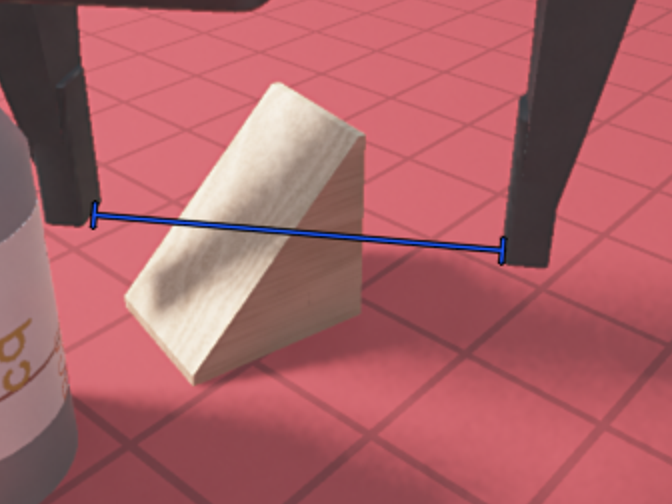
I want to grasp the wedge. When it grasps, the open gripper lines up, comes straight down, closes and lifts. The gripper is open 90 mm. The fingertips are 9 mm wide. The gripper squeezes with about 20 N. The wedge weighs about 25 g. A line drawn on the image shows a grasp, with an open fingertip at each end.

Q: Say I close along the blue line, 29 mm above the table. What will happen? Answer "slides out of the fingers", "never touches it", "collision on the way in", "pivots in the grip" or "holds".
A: slides out of the fingers
